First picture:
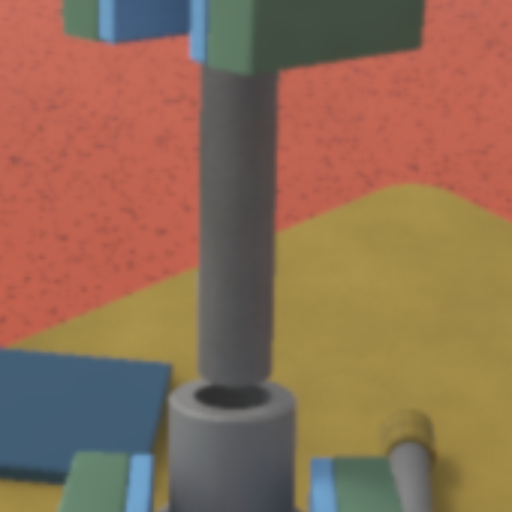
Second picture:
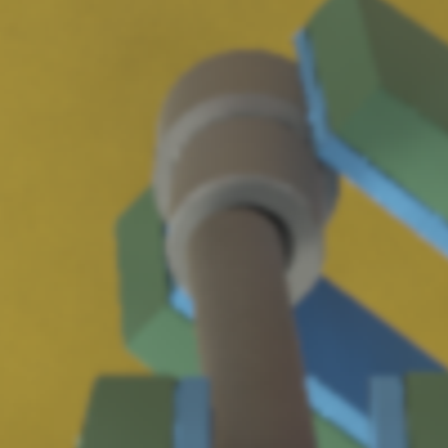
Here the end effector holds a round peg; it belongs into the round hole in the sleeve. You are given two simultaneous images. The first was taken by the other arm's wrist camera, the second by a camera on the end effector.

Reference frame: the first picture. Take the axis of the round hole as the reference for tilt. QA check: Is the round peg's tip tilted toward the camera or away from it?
The tip is tilted 6.9° away from the camera.
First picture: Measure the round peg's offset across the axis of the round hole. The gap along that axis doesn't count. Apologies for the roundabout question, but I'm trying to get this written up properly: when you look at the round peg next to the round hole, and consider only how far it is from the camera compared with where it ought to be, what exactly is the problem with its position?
It's too far from the camera
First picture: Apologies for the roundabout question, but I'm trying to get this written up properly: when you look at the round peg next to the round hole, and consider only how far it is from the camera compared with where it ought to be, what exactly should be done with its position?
Move it closer to the camera
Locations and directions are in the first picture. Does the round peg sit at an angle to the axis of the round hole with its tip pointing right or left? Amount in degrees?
0.0°
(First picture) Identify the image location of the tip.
(234,369)
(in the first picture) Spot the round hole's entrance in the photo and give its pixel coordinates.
(233,395)
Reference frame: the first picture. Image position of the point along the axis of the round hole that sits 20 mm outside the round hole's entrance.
(236,195)
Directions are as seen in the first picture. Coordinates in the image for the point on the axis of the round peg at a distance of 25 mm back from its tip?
(238,126)
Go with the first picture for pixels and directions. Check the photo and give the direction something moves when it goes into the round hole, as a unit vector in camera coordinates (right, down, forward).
[-0.02, 0.98, 0.22]
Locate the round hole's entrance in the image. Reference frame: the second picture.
(245,249)
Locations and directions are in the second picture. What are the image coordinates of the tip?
(233,249)
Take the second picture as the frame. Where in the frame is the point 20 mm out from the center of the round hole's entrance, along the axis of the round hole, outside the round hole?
(243,370)
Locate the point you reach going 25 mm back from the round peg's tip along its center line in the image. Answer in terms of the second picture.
(261,431)
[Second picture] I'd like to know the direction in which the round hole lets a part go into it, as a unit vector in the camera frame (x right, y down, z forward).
[0.00, -0.32, 0.95]
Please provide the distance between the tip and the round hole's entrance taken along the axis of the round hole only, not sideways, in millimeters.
2 mm
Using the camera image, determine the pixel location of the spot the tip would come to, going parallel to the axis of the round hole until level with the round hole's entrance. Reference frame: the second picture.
(233,237)
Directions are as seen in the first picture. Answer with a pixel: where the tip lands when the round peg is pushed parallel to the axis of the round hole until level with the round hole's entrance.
(234,391)
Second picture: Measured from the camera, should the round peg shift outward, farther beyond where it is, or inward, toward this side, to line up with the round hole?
Outward
